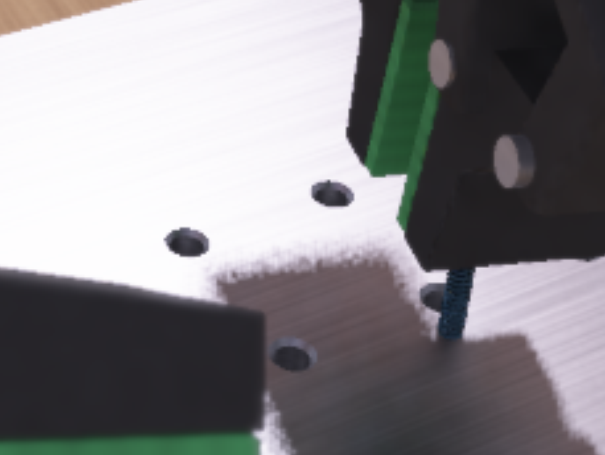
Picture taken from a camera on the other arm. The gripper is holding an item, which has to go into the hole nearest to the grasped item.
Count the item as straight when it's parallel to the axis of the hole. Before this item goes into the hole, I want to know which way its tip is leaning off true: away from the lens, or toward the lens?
Toward the lens
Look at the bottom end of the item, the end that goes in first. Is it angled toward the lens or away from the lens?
toward
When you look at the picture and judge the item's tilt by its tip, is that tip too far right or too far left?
The tip is too far right.
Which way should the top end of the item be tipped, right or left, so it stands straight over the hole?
It should be tipped right.
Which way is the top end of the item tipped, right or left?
It's tipped left.
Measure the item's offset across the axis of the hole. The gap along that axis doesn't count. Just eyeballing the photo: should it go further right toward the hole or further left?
It should go further left.
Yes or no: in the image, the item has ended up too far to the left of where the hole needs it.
No
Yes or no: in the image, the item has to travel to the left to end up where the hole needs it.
Yes
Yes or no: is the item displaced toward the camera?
Yes
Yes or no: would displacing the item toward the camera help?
No
